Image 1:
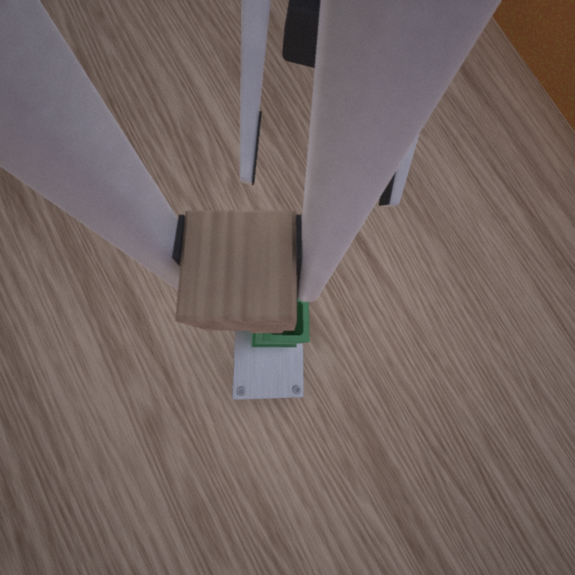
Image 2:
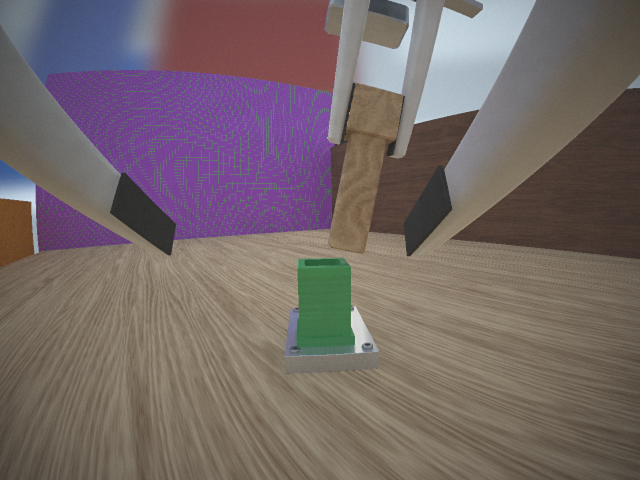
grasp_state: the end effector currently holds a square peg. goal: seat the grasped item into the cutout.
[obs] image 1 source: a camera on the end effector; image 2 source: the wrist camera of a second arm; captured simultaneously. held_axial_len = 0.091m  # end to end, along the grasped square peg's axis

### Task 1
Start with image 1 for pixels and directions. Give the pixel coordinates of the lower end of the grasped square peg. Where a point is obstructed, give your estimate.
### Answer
[266, 315]
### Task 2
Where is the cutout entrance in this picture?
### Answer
[286, 317]
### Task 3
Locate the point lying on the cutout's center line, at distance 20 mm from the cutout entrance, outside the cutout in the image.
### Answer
[294, 313]
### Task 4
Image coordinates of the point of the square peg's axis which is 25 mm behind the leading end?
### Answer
[262, 308]
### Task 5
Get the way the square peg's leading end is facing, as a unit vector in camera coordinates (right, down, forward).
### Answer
[0.00, 0.23, 0.97]
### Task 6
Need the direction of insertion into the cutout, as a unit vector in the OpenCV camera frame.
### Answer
[-0.22, 0.23, 0.95]
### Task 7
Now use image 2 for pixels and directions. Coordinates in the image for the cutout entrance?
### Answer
[322, 262]
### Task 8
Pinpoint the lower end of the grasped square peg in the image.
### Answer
[345, 248]
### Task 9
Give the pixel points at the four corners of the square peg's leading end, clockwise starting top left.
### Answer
[328, 243], [357, 249], [363, 254], [330, 247]
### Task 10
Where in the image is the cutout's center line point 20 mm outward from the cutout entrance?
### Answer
[321, 226]
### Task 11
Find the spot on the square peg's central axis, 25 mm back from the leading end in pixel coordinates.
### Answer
[354, 205]
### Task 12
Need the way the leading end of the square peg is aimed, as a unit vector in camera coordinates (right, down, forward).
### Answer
[-0.20, 0.98, 0.09]
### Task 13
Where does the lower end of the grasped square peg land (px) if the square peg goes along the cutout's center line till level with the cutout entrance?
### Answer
[345, 261]
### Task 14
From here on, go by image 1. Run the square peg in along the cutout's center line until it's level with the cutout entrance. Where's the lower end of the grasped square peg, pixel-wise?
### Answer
[264, 317]
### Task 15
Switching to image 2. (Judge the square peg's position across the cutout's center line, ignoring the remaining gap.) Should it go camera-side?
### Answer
Yes.
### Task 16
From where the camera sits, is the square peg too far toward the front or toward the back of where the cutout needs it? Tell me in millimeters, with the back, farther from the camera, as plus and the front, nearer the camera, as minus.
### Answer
+1.2 mm
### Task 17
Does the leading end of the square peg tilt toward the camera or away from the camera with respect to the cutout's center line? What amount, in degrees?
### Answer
1.1° toward
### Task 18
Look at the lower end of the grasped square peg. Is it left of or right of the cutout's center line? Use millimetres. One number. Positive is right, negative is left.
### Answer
12.8
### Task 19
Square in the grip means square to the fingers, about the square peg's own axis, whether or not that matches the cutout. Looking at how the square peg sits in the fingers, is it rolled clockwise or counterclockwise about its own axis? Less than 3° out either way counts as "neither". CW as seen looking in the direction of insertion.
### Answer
neither
